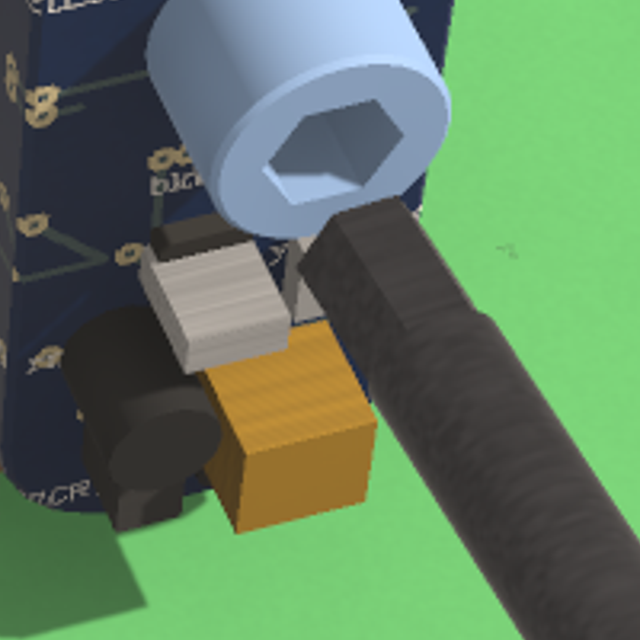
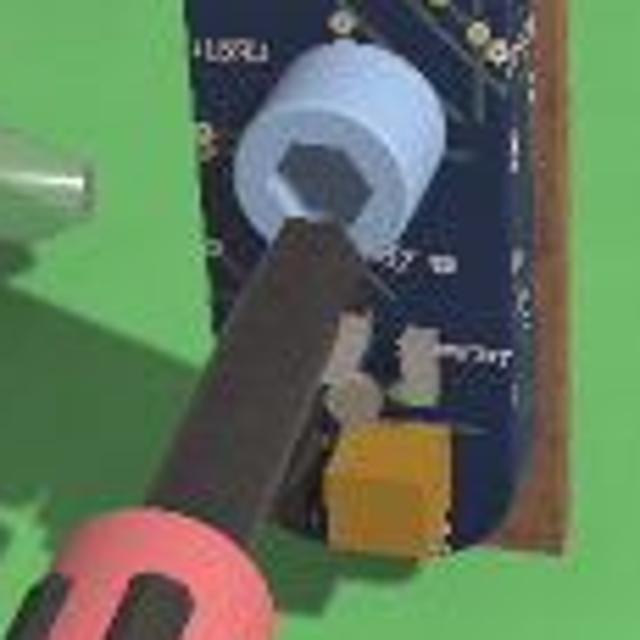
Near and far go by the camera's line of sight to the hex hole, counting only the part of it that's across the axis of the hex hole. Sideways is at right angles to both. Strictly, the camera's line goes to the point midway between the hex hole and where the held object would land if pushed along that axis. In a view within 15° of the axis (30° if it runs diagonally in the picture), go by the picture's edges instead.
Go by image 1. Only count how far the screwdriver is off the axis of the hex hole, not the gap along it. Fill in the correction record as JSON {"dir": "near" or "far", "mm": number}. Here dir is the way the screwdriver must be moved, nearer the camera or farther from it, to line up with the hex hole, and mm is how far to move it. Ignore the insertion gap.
{"dir": "near", "mm": 4.0}

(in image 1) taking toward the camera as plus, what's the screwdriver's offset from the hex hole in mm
-4.0 mm

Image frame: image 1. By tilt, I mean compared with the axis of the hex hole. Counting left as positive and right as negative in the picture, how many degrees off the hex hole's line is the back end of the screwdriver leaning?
-4°

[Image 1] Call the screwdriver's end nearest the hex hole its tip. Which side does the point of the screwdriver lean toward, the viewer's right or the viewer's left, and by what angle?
The viewer's left, 4°
